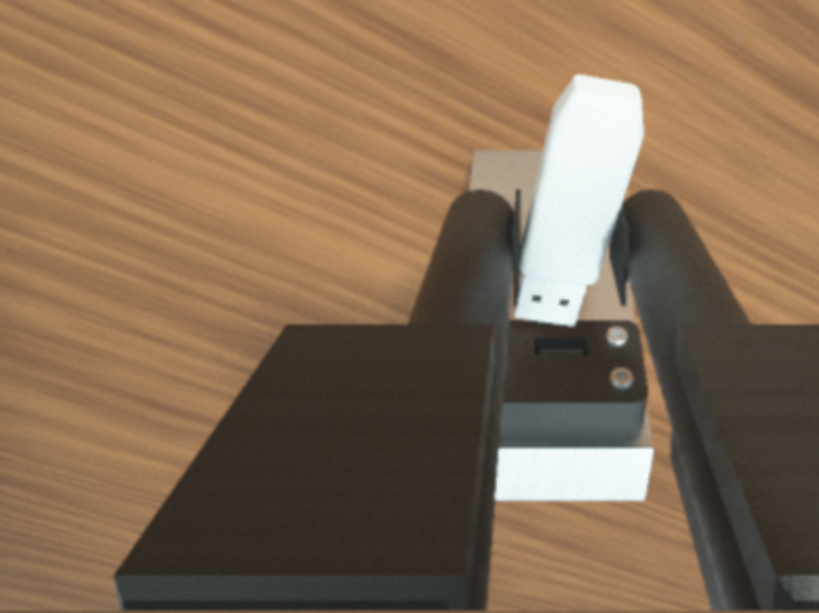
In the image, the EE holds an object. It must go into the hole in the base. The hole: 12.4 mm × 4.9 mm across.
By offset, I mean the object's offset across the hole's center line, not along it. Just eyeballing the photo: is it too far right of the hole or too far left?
It's too far left.
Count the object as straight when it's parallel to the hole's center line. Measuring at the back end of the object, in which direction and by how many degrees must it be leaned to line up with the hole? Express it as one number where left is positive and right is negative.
+11°
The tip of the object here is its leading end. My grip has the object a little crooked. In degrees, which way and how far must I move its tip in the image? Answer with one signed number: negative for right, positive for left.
-11°
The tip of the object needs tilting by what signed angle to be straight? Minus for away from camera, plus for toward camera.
-6°
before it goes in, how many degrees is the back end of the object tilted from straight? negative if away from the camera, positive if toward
-6°
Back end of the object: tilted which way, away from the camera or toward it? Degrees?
Away from the camera, 6°
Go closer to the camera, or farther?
Farther.
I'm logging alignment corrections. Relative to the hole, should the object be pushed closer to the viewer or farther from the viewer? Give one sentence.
It should be pushed farther from the viewer.
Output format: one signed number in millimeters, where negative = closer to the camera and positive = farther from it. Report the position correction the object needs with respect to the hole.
9
